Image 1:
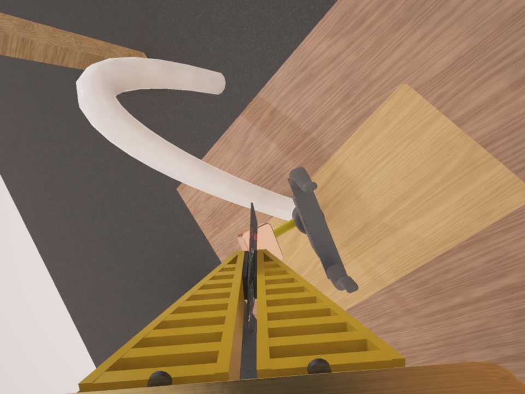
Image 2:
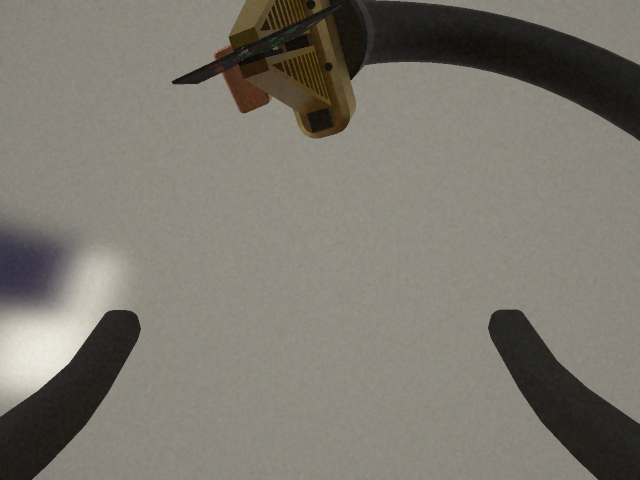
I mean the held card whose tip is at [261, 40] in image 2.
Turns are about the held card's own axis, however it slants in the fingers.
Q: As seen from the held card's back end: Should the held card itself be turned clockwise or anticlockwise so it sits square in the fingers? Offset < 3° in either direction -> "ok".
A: Anticlockwise

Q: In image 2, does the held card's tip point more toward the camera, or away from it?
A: Toward

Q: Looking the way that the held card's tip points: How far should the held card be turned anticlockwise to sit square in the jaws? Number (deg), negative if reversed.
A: +6

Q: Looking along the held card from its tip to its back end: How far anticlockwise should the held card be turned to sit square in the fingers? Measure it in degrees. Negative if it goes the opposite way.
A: -6

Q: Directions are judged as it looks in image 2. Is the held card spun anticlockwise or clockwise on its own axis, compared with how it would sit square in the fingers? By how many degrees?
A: Anticlockwise, 6°
